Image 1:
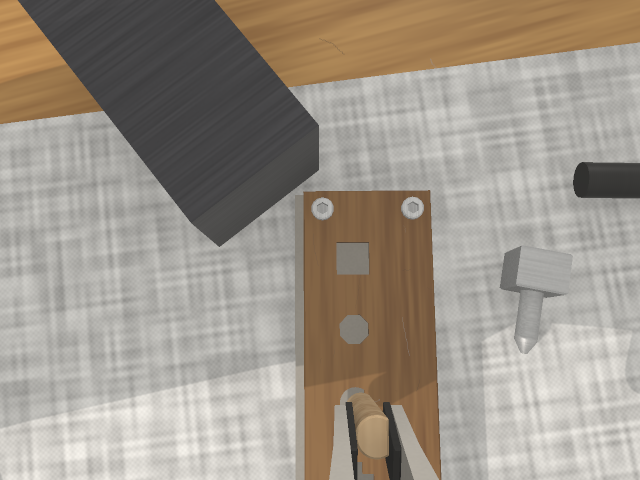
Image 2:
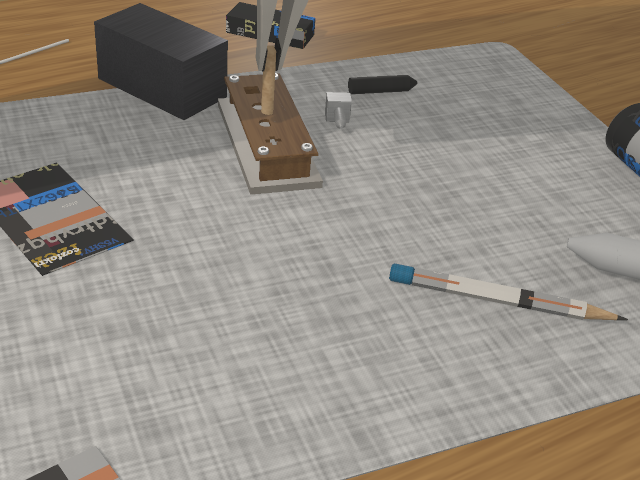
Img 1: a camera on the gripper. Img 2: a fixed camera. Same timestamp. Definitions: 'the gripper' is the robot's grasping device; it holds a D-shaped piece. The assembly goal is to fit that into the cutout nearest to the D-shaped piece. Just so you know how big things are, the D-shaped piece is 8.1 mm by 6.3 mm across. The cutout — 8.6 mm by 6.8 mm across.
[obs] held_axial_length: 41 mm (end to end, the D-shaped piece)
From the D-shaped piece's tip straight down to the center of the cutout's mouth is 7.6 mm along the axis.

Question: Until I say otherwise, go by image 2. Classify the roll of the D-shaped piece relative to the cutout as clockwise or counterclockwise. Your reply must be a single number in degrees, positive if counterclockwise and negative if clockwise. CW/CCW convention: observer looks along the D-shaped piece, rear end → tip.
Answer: -1
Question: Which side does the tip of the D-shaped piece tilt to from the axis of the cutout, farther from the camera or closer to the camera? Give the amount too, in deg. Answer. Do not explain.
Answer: 0°
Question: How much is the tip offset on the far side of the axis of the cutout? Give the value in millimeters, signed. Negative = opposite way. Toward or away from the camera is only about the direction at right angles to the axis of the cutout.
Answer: -0.1
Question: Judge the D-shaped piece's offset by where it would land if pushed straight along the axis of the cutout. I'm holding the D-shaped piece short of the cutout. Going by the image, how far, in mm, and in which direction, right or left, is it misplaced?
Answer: 0.9 mm, right
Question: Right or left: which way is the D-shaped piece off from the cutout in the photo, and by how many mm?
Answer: Right, 0.9 mm
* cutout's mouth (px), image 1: (355, 403)
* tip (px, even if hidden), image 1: (360, 408)
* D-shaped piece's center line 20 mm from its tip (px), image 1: (367, 420)
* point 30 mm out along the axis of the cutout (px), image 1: (364, 420)
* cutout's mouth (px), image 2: (265, 122)
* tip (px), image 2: (268, 111)
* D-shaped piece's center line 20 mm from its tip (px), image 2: (269, 81)
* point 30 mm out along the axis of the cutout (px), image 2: (268, 77)
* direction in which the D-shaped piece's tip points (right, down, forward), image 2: [-0.08, 0.78, 0.62]
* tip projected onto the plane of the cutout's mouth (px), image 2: (267, 123)
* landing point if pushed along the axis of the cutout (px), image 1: (358, 404)
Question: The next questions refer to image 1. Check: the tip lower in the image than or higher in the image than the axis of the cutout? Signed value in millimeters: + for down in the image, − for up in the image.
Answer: 0.4
